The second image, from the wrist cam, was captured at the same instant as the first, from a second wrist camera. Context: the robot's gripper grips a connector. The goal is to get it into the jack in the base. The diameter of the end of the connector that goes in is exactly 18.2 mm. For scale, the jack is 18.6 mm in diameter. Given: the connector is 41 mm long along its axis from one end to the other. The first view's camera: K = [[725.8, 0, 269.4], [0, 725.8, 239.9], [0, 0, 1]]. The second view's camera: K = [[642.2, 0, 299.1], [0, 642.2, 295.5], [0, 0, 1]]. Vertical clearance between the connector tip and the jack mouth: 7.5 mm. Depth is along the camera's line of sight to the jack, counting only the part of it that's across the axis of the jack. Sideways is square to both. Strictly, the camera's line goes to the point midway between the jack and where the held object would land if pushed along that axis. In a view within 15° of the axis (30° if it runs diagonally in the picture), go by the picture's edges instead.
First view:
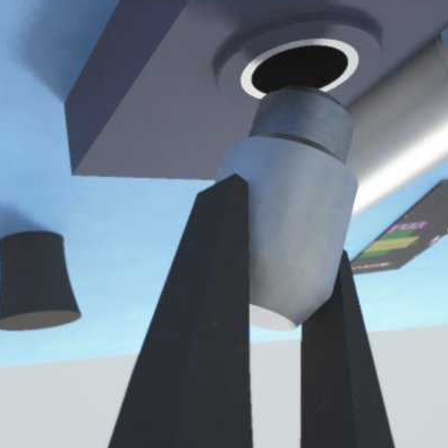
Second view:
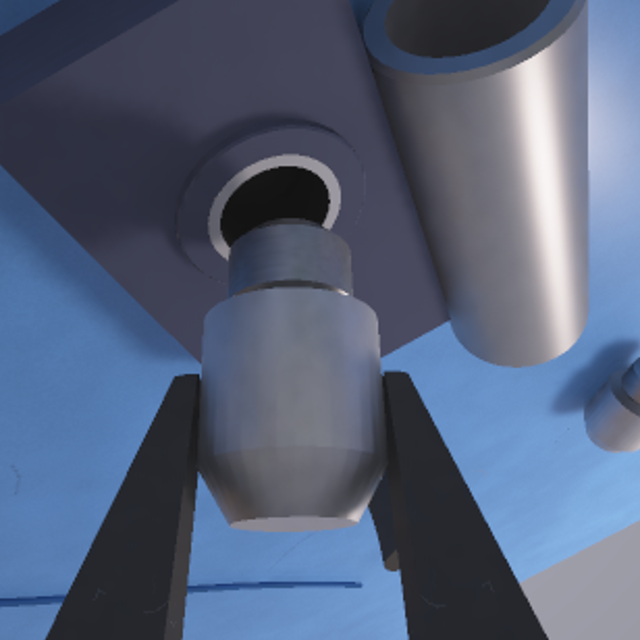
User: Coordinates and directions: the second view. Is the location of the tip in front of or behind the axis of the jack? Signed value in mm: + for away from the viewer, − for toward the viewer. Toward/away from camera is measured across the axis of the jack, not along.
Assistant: -1

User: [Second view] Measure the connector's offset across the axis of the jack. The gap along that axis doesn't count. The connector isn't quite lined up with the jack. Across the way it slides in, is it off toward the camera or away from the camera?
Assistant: toward

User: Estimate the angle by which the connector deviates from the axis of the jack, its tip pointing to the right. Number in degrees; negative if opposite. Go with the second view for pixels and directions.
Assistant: 23

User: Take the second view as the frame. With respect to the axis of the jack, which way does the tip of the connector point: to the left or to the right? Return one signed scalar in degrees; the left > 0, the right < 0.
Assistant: -23

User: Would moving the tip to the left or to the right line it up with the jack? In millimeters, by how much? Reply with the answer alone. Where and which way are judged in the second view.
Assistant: 0 mm

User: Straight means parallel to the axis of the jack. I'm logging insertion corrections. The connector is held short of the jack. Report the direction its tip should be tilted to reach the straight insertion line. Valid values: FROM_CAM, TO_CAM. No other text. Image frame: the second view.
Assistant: FROM_CAM

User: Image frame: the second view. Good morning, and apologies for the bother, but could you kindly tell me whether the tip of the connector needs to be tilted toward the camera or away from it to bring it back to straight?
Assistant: Away
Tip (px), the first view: [310, 105]
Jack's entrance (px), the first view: [299, 72]
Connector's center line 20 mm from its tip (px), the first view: [281, 203]
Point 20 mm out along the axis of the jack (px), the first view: [320, 170]
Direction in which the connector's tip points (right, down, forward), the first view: [0.26, -0.91, 0.32]
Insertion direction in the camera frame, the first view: [-0.17, -0.95, 0.27]
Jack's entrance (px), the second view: [276, 215]
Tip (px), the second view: [289, 241]
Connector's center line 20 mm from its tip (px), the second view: [291, 366]
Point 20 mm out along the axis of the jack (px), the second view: [322, 301]
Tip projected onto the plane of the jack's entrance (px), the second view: [273, 211]
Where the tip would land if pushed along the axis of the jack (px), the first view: [302, 69]

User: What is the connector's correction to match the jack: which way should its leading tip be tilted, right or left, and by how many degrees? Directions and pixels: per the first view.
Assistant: Left, 25 degrees

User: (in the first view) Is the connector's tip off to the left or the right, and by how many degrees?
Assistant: The right, 25°

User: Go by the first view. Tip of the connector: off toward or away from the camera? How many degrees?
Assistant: Away, 8°

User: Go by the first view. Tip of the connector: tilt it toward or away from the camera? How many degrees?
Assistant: Toward, 8°
